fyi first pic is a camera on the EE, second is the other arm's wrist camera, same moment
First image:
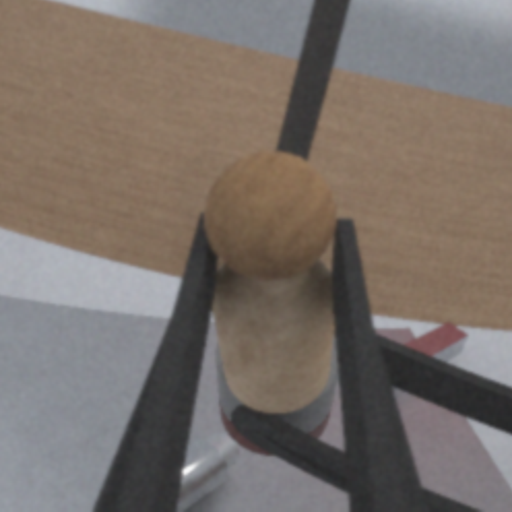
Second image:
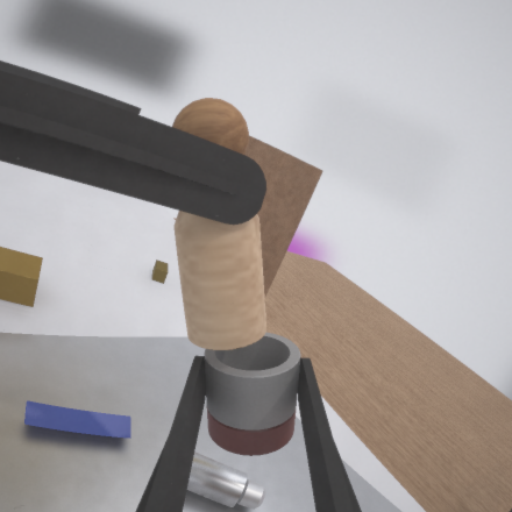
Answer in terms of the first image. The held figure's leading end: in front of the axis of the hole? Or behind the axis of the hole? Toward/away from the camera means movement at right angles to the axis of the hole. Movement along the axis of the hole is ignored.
In front
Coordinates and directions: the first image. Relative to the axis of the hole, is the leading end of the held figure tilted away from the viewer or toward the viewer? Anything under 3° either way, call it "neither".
Away
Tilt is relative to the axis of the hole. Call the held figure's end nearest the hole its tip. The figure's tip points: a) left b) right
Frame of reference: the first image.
b
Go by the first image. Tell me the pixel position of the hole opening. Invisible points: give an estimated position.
(278, 354)
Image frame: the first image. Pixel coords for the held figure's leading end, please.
(277, 367)
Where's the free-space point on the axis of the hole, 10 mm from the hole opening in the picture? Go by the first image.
(279, 335)
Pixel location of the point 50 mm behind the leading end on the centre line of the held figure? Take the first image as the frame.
(272, 259)
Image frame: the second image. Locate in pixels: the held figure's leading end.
(227, 332)
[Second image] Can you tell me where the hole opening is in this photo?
(252, 351)
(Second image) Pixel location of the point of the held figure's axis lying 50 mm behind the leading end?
(213, 181)
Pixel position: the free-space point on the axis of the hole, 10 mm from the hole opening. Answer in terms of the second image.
(252, 326)
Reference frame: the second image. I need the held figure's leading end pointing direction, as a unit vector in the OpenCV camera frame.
[0.07, 0.97, 0.21]
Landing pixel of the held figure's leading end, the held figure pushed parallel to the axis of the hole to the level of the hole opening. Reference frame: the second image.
(227, 356)
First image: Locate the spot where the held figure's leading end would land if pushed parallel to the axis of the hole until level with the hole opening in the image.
(276, 384)
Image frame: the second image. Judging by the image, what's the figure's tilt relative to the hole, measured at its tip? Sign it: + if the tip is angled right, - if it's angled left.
5°
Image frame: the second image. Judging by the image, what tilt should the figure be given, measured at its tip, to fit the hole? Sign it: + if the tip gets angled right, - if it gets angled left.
-5°
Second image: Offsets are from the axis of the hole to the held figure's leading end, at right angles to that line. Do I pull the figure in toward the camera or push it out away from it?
Push it out away from the camera, 4 mm.
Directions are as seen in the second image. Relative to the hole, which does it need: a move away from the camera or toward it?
away
